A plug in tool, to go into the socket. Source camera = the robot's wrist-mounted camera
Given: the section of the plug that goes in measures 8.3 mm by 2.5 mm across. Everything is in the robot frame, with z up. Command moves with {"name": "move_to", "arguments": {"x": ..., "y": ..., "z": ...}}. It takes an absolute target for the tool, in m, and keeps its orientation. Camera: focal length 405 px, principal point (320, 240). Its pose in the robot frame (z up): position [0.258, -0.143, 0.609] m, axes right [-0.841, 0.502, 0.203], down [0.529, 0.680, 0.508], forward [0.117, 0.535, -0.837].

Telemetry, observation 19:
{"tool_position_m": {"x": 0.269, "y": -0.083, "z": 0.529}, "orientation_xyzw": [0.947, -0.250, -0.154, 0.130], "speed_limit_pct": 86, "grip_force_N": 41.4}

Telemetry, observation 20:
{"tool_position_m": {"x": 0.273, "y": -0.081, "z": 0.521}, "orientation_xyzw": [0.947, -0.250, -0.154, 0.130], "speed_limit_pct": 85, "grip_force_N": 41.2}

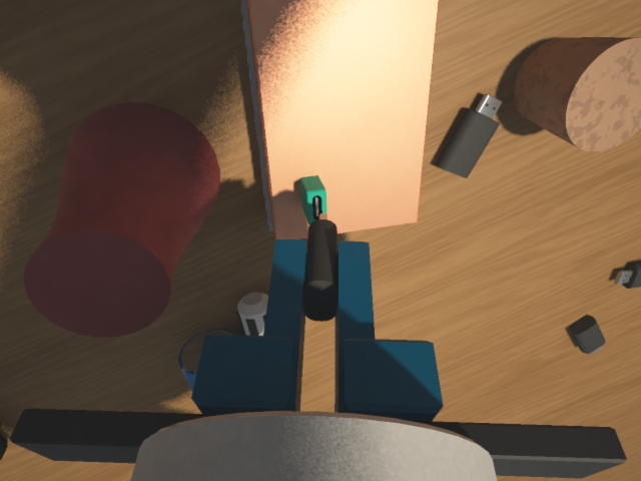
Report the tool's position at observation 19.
{"x": 0.269, "y": -0.083, "z": 0.529}
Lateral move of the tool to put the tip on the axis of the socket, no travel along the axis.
{"name": "move_to", "arguments": {"x": 0.273, "y": -0.082, "z": 0.521}}
